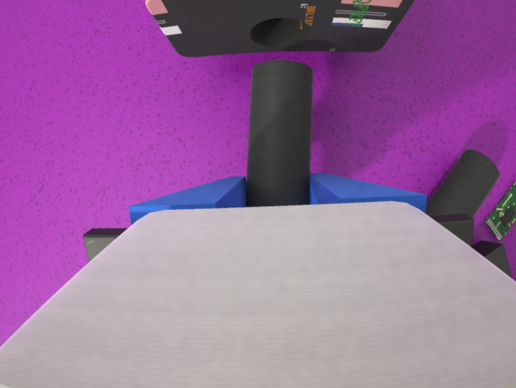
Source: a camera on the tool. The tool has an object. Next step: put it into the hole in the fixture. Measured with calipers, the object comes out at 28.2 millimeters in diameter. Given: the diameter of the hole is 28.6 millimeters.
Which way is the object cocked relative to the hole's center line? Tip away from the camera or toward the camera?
toward
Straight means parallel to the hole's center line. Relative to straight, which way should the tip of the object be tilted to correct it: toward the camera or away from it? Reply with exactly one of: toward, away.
away
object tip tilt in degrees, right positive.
5
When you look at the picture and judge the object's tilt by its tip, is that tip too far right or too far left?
The tip is too far right.
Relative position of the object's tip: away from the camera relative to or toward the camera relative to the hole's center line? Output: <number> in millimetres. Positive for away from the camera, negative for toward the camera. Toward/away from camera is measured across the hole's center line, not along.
+6.0
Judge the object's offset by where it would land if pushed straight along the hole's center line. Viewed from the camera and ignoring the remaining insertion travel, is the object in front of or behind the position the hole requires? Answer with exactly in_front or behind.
behind
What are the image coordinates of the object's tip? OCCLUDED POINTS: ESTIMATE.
[282, 70]
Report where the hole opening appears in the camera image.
[280, 33]
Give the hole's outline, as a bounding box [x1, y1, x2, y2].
[249, 17, 311, 47]
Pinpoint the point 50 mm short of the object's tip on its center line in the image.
[278, 179]
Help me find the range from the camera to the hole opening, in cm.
15.7 cm
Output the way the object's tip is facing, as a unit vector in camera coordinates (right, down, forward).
[0.04, -1.00, -0.03]
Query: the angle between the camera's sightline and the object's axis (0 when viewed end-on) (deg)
71 degrees
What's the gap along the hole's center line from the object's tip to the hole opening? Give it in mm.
16.7 mm
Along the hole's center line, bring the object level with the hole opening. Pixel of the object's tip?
[281, 39]
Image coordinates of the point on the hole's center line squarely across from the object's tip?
[282, 65]
